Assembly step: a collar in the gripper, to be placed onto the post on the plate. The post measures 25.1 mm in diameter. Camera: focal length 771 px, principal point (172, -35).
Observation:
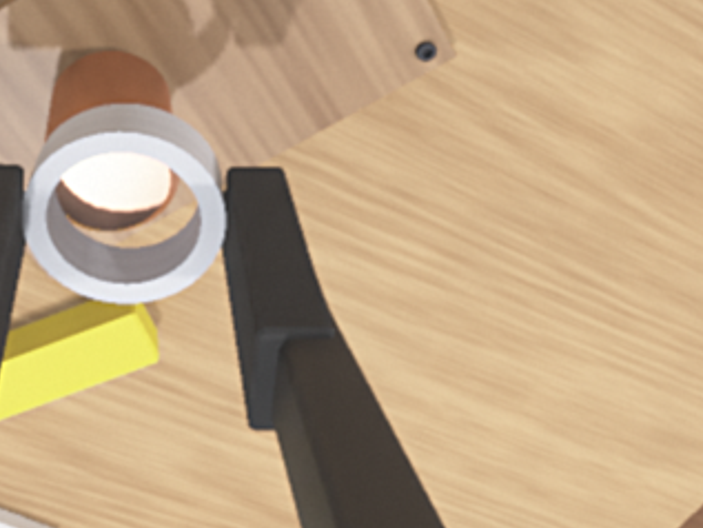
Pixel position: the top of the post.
(110, 182)

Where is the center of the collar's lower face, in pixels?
(127, 187)

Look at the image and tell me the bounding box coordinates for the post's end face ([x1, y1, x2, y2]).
[50, 130, 169, 230]

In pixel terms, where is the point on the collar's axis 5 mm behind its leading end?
(125, 204)

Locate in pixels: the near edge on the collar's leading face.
(127, 103)

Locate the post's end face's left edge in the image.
(50, 184)

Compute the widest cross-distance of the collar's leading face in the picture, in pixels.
190 px

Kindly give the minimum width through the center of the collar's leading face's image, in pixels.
161 px

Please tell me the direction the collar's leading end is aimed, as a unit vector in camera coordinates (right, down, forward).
[0.02, -0.33, 0.94]

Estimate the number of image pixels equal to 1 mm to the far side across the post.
4.8

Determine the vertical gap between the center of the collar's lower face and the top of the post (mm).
1.7 mm

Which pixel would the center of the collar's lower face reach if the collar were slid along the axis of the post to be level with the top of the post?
(127, 181)

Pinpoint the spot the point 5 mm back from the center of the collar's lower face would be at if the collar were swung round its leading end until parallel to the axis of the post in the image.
(128, 205)

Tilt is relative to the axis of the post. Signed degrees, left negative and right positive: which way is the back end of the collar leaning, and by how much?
-5°

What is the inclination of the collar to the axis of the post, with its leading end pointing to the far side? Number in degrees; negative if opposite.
1

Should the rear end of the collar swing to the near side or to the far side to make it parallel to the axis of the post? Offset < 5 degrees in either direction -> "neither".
neither

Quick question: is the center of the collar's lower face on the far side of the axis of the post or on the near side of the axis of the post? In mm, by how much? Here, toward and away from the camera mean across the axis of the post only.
near side, 0.1 mm
